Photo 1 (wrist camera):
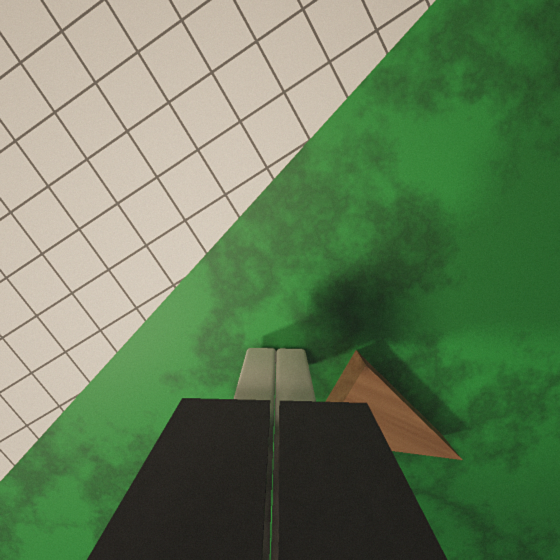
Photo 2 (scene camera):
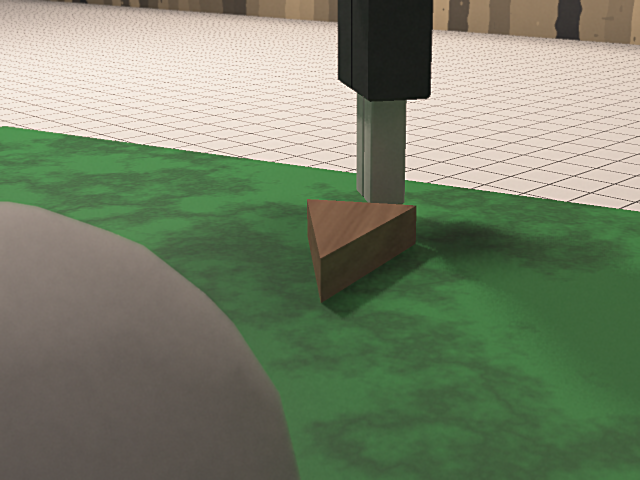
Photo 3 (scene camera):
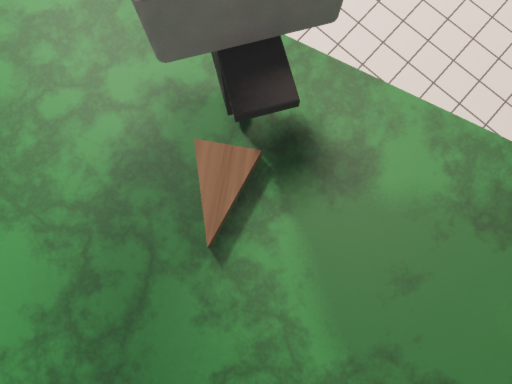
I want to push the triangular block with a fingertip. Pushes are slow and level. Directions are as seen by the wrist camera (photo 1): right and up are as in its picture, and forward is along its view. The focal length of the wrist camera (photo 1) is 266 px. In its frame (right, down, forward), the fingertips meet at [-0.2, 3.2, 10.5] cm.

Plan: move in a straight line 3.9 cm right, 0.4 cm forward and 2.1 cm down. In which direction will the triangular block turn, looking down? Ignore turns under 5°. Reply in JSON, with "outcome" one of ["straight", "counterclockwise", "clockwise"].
{"outcome": "straight"}

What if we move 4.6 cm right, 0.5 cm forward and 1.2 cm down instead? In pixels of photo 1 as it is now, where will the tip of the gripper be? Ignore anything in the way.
[387, 385]

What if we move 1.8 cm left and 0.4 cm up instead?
[230, 351]

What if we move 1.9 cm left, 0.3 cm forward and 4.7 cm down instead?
[229, 473]
